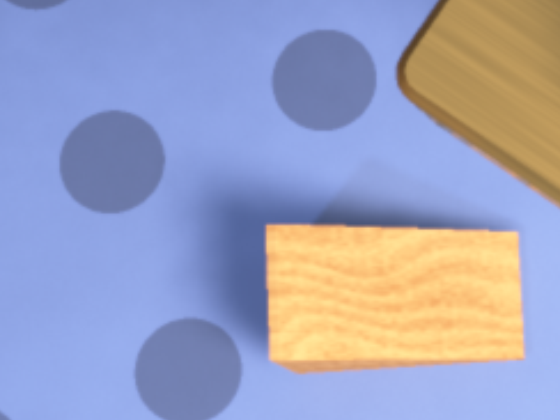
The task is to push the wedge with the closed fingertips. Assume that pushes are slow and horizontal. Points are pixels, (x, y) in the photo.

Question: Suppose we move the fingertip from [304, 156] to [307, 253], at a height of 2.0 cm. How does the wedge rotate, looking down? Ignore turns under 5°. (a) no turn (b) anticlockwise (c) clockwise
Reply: b
